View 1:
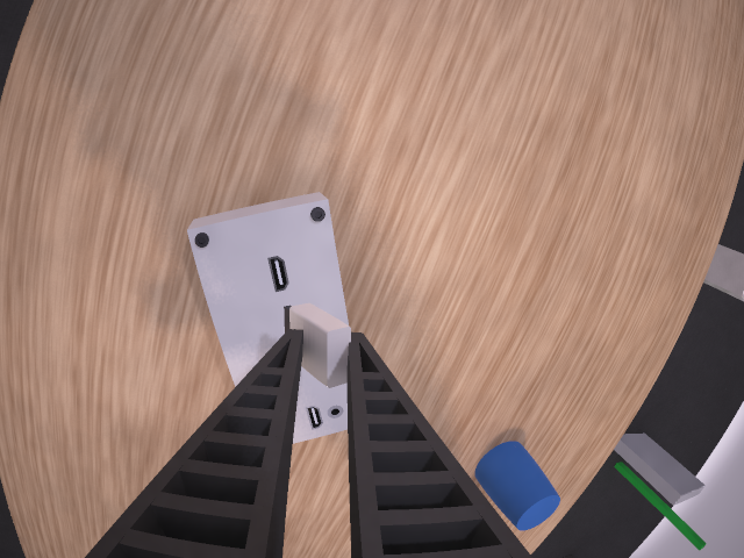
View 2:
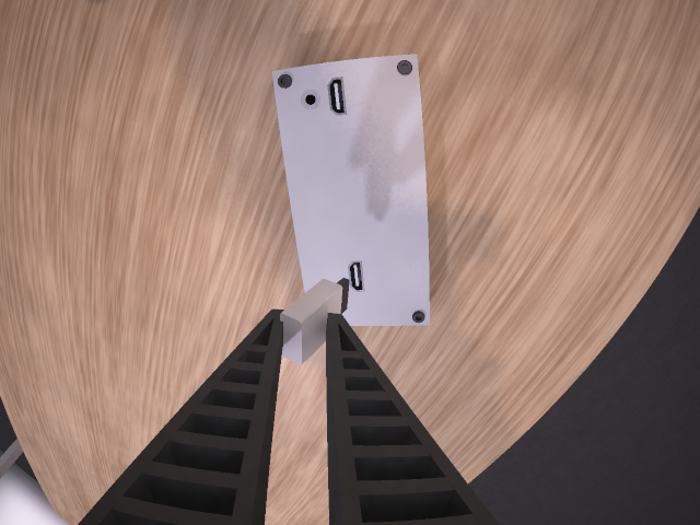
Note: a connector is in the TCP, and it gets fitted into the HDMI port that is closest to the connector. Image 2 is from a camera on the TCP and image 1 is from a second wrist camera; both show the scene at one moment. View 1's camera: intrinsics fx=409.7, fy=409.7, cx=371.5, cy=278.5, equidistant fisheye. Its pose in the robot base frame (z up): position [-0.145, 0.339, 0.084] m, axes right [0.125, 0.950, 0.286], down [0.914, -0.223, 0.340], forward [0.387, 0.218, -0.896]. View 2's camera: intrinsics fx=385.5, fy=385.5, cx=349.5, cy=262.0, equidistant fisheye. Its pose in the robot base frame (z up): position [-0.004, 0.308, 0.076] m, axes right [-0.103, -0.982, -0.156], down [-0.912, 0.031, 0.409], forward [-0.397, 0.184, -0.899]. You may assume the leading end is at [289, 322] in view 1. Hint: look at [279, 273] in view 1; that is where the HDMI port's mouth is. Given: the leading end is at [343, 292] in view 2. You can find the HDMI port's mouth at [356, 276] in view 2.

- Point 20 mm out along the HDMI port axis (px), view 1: [283, 290]
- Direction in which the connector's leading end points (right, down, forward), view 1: [-0.60, -0.23, 0.76]
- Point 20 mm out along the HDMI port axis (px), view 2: [349, 297]
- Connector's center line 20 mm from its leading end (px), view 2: [315, 318]
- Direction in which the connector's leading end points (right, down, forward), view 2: [0.49, -0.40, 0.77]
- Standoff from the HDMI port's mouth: 31.8 mm
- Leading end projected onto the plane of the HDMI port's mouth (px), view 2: [355, 259]
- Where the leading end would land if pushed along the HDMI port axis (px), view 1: [282, 291]

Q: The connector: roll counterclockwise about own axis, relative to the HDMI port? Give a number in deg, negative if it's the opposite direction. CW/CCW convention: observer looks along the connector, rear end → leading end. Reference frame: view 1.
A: -12

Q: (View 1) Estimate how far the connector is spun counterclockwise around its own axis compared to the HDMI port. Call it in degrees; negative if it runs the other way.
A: -12

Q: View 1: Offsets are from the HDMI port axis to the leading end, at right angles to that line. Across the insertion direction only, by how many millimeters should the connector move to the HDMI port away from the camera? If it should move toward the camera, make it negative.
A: -8.7 mm

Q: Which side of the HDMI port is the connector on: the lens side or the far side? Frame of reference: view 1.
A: the far side

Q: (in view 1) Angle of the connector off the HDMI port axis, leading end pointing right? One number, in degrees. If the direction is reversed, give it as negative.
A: -21

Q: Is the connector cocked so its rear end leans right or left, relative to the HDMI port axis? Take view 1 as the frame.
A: Right
